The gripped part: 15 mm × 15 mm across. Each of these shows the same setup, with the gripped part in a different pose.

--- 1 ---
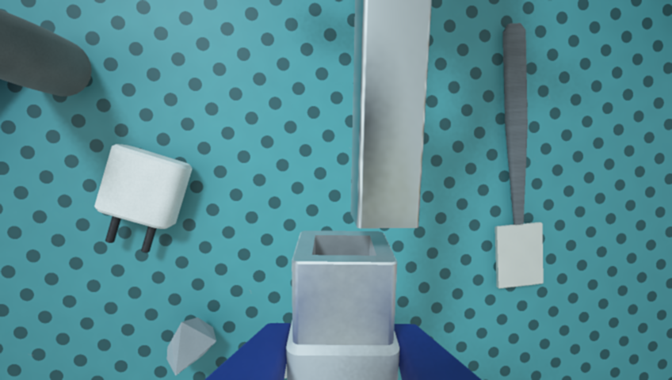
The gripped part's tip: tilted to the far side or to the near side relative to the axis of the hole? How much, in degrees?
0°
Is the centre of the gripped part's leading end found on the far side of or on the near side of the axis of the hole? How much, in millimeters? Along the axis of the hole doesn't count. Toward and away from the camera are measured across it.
Near side, 0.4 mm
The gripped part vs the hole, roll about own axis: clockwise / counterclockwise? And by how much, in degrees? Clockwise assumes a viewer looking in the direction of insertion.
Counterclockwise, 4°
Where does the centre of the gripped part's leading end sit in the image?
[382, 219]
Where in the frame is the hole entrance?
[343, 244]
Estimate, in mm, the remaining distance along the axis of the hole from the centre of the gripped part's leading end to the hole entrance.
7.3 mm

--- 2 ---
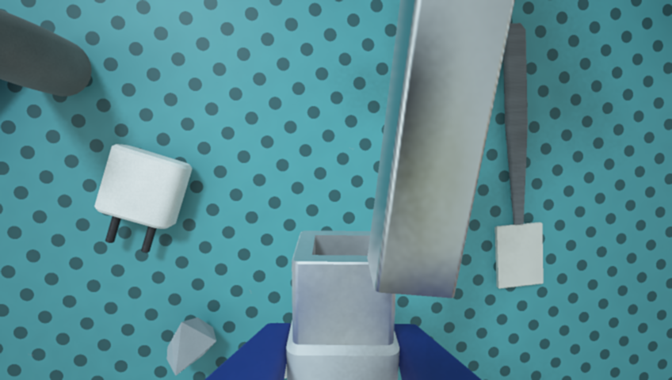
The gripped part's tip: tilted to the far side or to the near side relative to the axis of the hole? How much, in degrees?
Far side, 4°
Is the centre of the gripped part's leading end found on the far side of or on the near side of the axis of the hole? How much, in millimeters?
Near side, 20.1 mm
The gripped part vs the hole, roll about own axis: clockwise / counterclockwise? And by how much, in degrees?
0°
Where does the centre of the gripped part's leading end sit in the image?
[407, 275]
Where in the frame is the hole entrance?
[343, 244]
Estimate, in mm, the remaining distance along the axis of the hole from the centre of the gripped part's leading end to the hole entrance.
1.3 mm

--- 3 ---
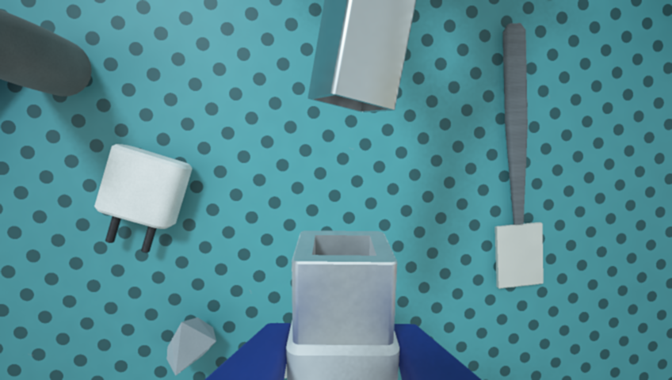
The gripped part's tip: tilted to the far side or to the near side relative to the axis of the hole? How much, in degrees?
Near side, 5°
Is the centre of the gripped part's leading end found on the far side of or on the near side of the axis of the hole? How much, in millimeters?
Near side, 9.5 mm
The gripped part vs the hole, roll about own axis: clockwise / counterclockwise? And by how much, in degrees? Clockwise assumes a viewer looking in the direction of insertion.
Counterclockwise, 24°
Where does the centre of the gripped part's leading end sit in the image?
[349, 104]
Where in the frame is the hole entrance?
[343, 244]
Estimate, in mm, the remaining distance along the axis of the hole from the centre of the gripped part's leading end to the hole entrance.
35.6 mm

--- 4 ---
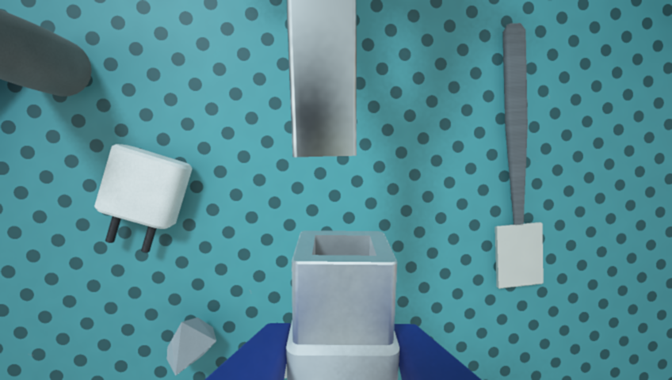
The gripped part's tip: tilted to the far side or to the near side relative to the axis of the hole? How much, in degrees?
Far side, 1°
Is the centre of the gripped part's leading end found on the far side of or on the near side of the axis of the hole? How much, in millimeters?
Near side, 0.3 mm
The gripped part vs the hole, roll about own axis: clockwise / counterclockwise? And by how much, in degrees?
Counterclockwise, 6°
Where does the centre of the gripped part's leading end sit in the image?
[322, 153]
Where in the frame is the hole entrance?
[343, 244]
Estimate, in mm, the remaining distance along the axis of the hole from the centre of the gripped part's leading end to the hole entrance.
24.1 mm

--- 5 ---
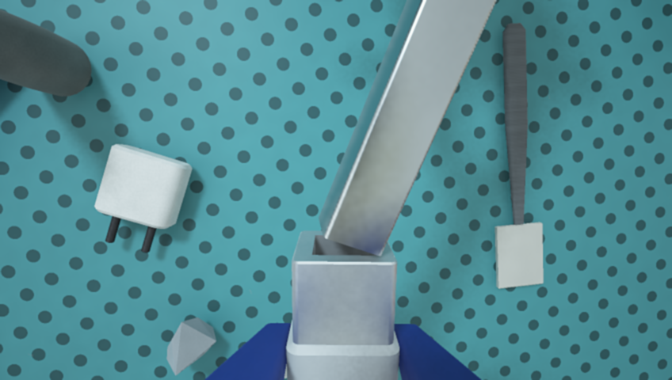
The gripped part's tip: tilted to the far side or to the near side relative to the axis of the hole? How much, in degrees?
0°
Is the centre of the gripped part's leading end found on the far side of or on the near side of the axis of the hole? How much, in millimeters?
Near side, 3.5 mm
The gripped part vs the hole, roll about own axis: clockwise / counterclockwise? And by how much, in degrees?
Counterclockwise, 8°
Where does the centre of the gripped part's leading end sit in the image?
[348, 235]
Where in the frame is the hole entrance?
[343, 244]
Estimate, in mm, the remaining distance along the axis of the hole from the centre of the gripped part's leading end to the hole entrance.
3.6 mm

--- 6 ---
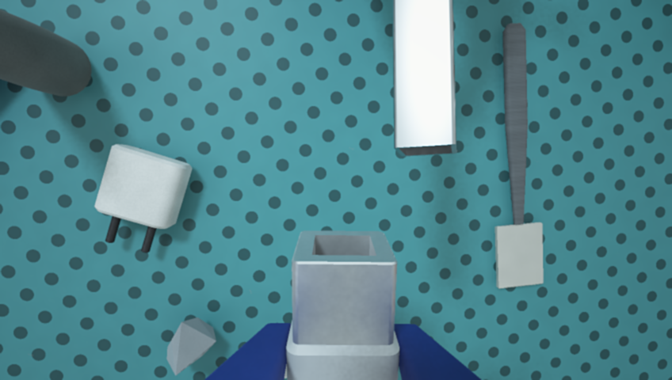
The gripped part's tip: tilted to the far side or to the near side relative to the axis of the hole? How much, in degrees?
Near side, 14°
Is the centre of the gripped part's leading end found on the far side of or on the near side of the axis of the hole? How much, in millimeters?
Far side, 7.7 mm
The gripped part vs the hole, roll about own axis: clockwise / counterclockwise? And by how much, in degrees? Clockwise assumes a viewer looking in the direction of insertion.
Clockwise, 20°
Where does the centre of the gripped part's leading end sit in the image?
[426, 150]
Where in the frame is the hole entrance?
[343, 244]
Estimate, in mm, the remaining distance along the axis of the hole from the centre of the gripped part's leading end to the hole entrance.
24.6 mm

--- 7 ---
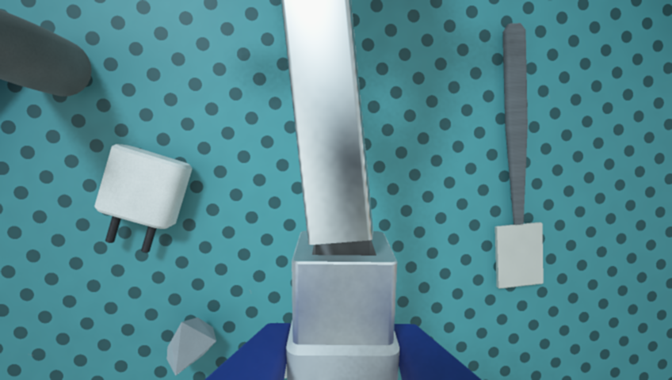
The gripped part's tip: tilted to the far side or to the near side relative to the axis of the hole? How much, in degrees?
Near side, 6°
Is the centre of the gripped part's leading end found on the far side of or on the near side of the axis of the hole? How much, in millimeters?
Near side, 5.2 mm
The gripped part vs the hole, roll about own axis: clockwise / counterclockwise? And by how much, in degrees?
Clockwise, 7°
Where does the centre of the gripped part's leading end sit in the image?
[342, 235]
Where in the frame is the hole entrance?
[343, 244]
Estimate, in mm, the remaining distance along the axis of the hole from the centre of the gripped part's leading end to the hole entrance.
4.2 mm
